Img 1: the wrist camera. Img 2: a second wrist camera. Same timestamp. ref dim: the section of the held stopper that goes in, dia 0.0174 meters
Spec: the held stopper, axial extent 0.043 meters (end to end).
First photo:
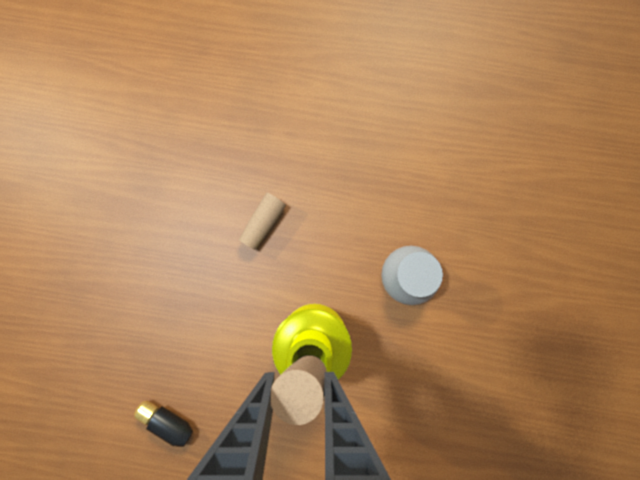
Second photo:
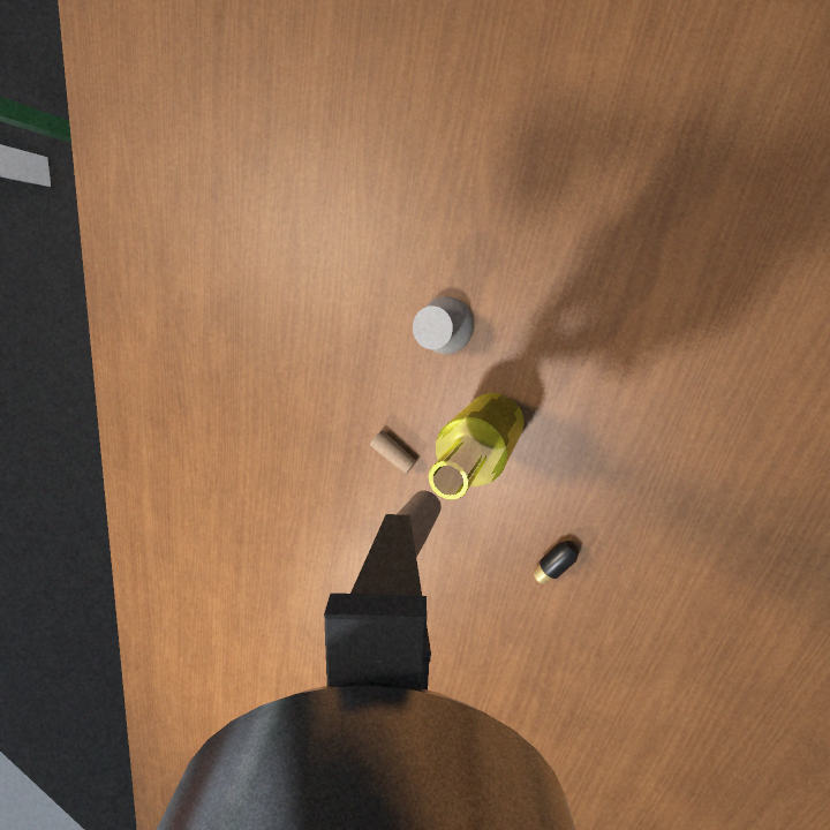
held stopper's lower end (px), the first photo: [309, 373]
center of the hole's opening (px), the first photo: [309, 362]
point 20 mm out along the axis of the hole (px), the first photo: [308, 369]
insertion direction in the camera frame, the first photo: [0.01, 0.10, 1.00]
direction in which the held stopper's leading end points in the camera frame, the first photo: [0.08, 0.10, 0.99]
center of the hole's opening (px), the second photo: [448, 480]
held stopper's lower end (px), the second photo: [426, 504]
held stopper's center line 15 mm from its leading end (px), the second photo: [414, 521]
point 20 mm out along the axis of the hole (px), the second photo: [436, 495]
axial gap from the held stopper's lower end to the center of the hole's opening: 32.0 mm
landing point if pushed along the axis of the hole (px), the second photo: [447, 478]
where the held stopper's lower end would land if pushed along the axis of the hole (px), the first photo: [311, 361]
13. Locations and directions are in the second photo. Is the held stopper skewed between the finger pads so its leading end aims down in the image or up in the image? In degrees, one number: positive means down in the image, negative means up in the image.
-4
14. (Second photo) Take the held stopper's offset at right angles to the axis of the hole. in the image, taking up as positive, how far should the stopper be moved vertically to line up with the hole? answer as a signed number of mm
-1.2 mm
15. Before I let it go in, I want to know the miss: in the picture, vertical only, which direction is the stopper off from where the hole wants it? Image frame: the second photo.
Up
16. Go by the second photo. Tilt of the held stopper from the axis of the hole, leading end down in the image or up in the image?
up
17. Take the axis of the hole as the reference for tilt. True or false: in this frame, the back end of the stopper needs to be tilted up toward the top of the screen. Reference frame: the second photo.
True
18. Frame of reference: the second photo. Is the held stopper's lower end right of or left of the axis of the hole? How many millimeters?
left, 0.6 mm
